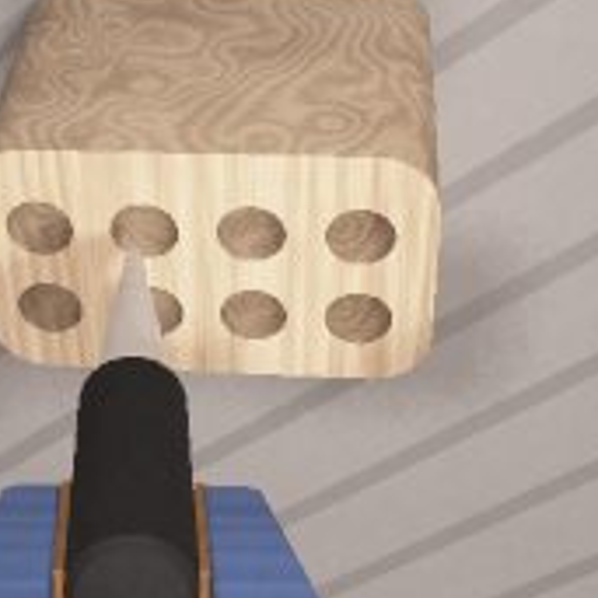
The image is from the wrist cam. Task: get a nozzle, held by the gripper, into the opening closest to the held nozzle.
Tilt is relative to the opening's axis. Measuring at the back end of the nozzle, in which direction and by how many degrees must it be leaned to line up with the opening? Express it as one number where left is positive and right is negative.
+4°

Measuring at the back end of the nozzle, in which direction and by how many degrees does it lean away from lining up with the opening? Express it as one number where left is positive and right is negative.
-4°

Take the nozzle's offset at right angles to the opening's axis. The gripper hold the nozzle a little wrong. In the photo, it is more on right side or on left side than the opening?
Left side

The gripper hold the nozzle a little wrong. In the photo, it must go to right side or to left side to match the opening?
Right side

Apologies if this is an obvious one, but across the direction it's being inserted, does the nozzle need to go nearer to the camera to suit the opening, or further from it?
further

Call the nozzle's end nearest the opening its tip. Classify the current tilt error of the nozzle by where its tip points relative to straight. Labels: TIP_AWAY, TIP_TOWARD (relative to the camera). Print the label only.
TIP_AWAY

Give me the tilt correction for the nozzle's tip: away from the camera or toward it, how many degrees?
Toward the camera, 19°
